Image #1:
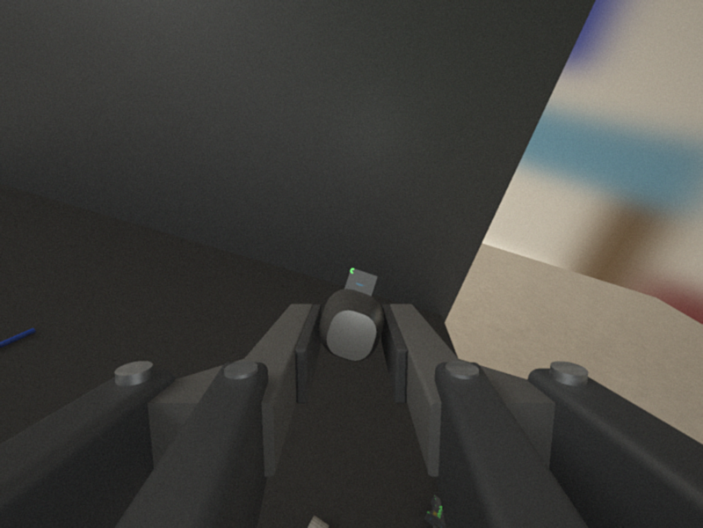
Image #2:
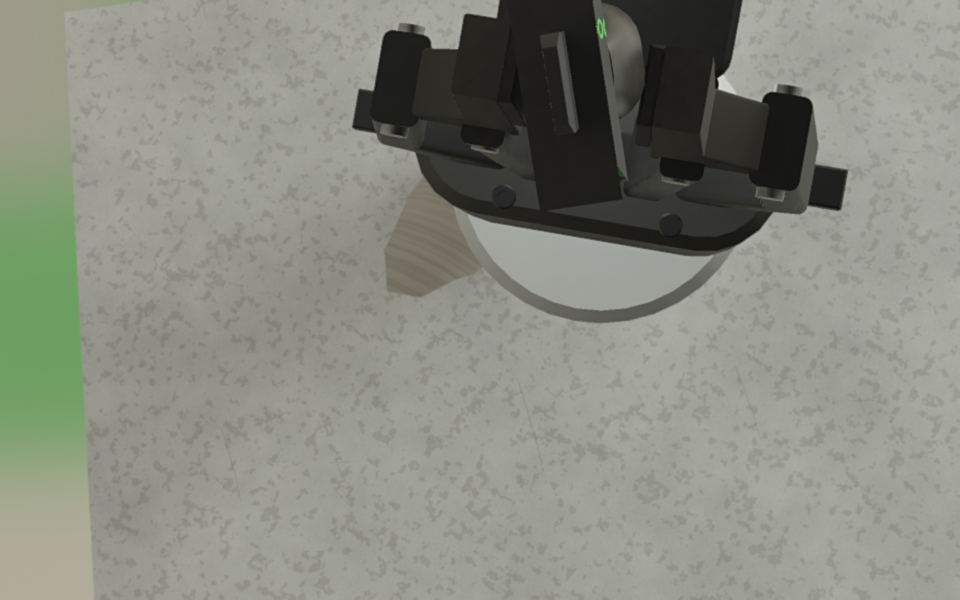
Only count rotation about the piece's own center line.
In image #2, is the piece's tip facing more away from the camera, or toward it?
toward

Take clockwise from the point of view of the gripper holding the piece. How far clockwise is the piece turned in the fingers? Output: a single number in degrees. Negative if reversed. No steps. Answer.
18

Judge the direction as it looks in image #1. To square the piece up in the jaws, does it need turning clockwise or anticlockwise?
anticlockwise
